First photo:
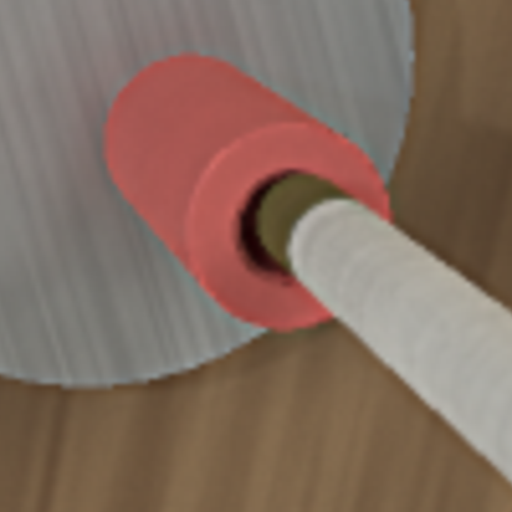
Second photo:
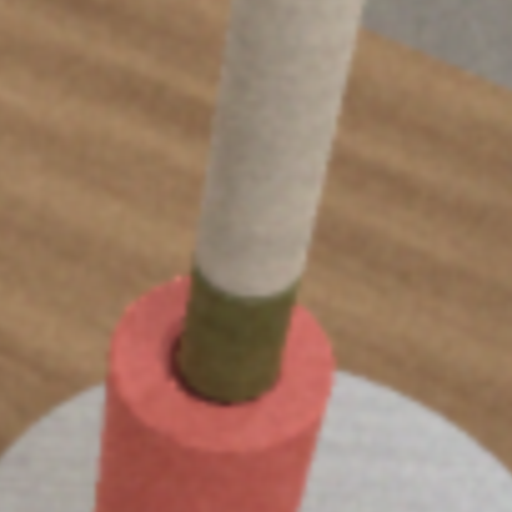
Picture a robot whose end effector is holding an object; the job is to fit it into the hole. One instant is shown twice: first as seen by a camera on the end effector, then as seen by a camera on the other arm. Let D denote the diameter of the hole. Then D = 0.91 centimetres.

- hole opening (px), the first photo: (290, 228)
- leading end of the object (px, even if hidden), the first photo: (301, 218)
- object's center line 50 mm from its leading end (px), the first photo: (455, 346)
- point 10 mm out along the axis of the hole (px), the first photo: (315, 249)
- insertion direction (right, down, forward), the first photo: [-0.38, -0.30, 0.88]
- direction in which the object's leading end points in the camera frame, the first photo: [-0.38, -0.30, 0.88]
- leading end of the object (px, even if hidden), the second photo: (228, 367)
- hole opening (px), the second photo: (221, 357)
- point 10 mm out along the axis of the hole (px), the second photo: (235, 280)
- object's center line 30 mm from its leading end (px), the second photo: (276, 108)
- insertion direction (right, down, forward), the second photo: [0.02, 0.60, 0.80]
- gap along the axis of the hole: 0.2 mm
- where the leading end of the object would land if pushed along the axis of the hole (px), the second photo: (228, 368)
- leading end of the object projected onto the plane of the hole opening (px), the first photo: (301, 217)

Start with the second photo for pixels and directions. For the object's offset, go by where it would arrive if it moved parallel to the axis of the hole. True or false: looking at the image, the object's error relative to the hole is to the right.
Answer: True

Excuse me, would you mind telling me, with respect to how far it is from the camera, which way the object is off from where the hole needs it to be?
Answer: Too near the camera

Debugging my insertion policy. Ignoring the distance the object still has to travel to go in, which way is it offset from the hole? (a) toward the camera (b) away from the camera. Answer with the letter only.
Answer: a

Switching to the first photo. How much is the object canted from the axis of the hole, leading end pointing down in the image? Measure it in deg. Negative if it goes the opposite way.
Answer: 0
